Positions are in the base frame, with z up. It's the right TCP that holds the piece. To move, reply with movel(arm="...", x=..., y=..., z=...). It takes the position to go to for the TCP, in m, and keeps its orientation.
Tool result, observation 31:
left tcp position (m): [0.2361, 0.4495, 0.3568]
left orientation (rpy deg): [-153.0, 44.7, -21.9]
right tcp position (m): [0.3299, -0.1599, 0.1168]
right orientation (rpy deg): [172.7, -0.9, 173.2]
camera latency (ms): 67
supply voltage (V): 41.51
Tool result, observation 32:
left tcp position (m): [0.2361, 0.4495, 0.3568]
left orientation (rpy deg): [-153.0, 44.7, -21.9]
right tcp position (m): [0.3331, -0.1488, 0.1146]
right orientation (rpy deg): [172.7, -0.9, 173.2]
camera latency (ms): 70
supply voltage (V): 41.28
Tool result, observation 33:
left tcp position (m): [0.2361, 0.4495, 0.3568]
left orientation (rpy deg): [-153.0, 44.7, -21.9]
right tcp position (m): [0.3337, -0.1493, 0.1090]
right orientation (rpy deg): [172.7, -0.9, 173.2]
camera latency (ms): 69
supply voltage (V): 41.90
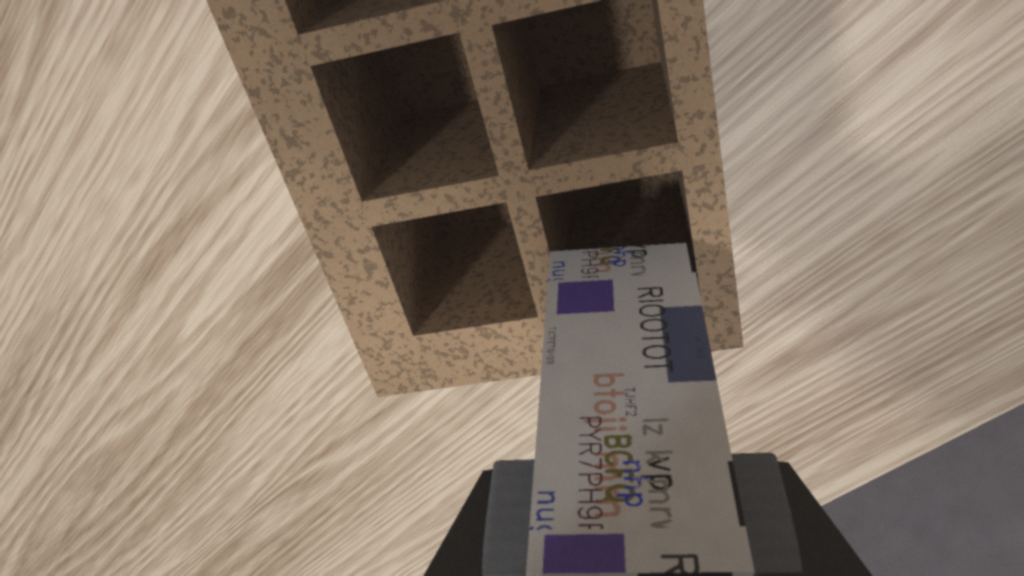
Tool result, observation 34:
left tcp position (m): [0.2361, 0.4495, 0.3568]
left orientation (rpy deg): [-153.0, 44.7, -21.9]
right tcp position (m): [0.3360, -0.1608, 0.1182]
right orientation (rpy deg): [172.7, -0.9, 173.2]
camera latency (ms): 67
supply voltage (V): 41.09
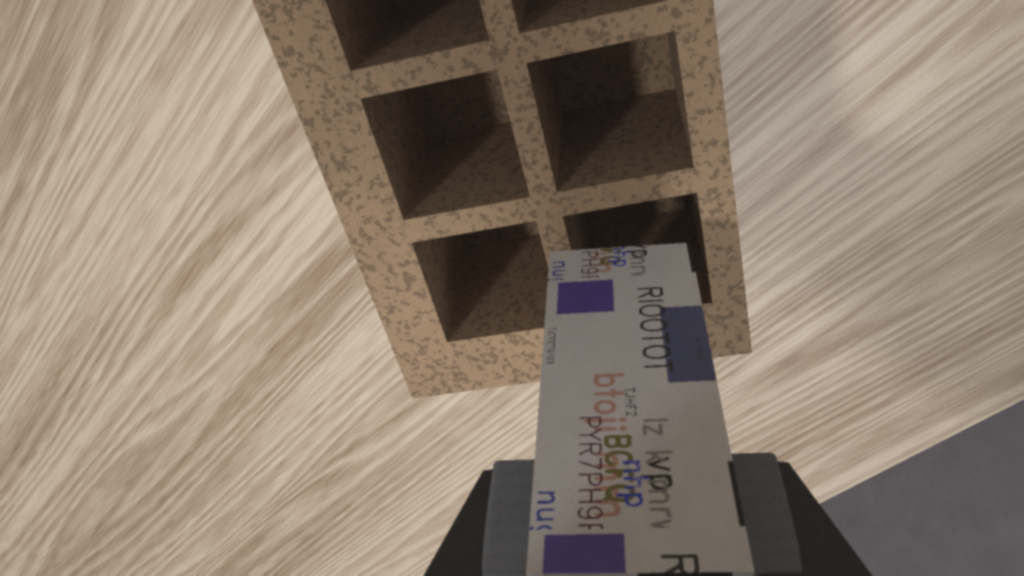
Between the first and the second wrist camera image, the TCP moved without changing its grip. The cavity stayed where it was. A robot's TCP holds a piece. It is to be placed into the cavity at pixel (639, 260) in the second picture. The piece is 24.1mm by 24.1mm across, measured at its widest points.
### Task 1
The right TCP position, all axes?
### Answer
[0.3360, -0.1608, 0.1182]
